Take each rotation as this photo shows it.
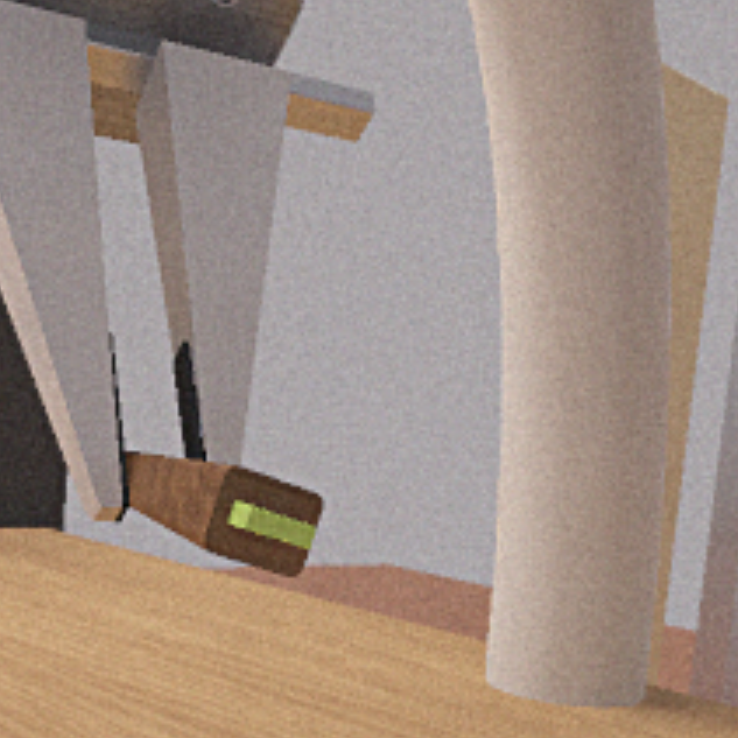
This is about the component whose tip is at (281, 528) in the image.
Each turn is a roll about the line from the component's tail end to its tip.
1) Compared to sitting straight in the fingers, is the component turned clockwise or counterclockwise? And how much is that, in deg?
Clockwise, 14.5°
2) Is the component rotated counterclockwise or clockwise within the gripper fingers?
Clockwise
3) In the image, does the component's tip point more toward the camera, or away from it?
Toward
